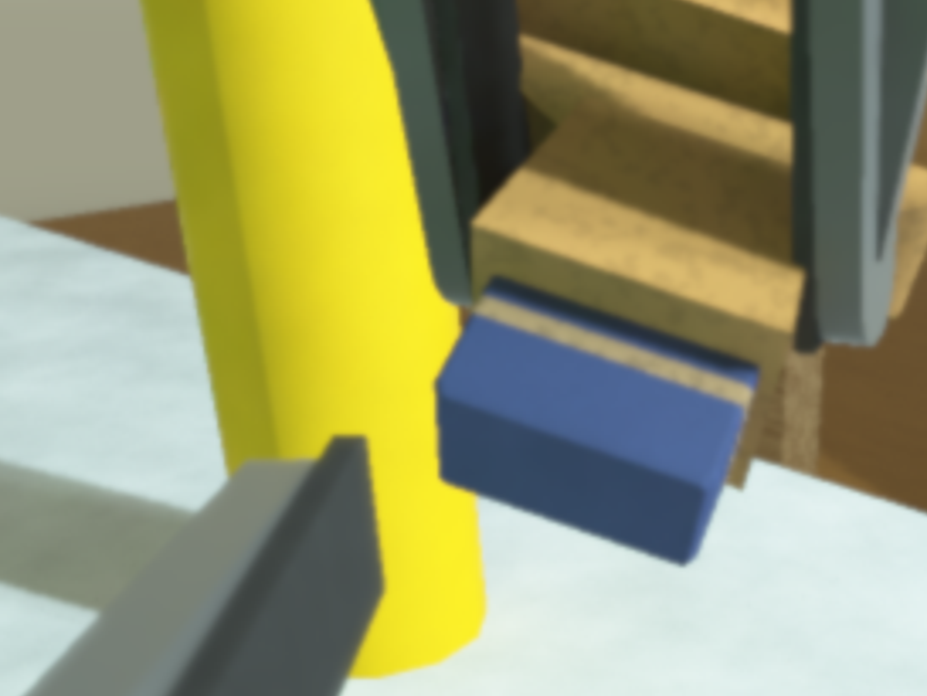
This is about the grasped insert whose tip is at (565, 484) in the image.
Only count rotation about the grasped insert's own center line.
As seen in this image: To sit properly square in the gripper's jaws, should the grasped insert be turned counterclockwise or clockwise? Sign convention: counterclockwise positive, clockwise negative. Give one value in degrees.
20
